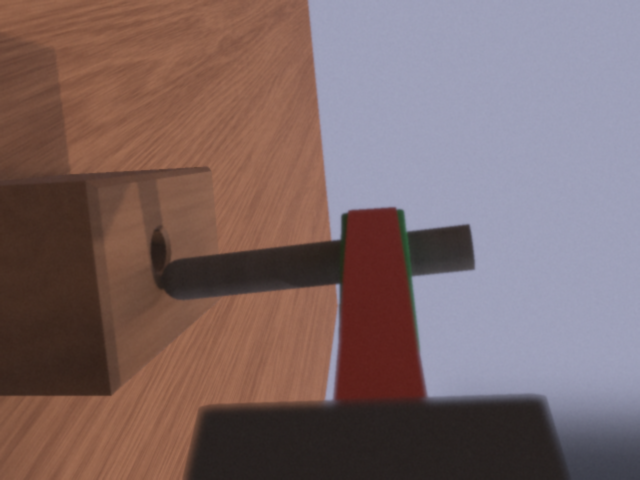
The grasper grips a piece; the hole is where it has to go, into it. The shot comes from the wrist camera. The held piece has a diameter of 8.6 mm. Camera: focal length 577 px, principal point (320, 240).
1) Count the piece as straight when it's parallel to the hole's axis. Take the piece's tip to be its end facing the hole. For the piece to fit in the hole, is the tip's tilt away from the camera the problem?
Yes
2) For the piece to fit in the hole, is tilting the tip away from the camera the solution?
No
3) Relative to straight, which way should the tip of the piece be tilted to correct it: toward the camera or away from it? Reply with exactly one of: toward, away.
toward
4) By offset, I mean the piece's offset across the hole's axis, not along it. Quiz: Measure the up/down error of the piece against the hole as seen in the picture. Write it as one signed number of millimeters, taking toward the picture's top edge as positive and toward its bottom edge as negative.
-6.3 mm
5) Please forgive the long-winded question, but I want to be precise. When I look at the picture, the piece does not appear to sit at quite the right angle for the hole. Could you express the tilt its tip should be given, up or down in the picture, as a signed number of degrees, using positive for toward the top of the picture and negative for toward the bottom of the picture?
+4°
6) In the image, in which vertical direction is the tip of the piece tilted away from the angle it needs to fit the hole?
Down
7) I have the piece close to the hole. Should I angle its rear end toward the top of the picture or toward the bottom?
Bottom
